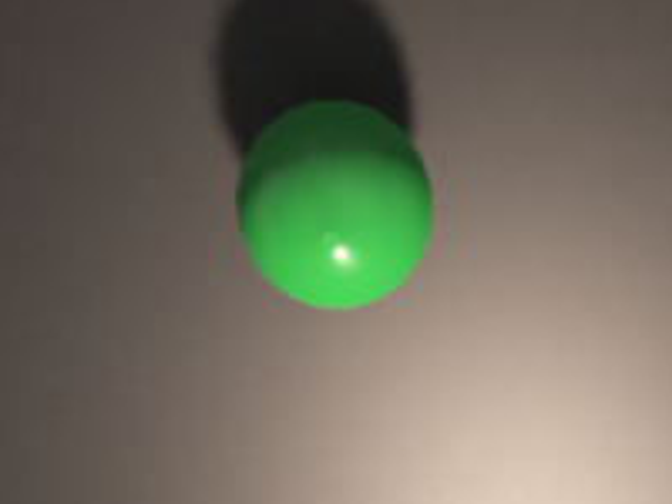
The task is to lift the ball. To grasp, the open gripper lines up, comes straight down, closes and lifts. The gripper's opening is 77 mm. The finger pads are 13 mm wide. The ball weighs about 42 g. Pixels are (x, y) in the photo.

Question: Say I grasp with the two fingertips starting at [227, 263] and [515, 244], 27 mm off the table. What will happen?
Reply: It's held firmly, and lifts cleanly.
